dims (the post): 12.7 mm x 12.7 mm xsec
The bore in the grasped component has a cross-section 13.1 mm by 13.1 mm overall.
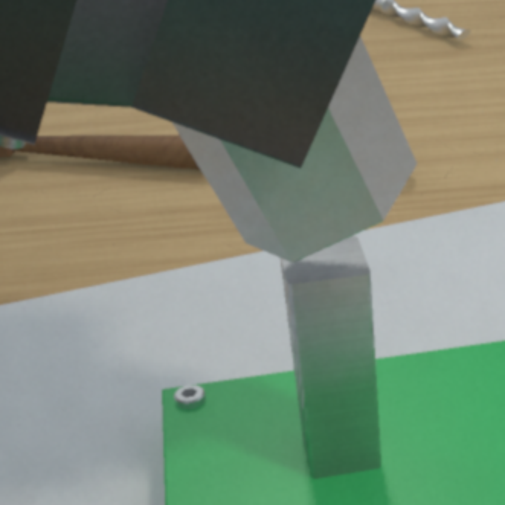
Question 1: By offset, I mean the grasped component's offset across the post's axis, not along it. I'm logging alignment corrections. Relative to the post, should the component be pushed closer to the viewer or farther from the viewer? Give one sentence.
It should be pushed farther from the viewer.

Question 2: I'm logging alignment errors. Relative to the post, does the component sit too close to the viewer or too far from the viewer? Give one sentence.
It sits too close to the viewer.

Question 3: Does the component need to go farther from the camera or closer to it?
Farther from the camera, by 4.2 mm.

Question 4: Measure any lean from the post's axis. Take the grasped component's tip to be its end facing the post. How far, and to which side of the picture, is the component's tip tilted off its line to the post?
22° to the right

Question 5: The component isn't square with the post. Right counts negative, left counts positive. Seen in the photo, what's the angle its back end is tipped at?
22°

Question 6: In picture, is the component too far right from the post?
Yes

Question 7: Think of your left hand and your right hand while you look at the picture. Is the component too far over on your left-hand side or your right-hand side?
It's too far over on the right-hand side.

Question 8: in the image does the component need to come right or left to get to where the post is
left

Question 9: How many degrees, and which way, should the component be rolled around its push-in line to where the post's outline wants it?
4° counterclockwise.
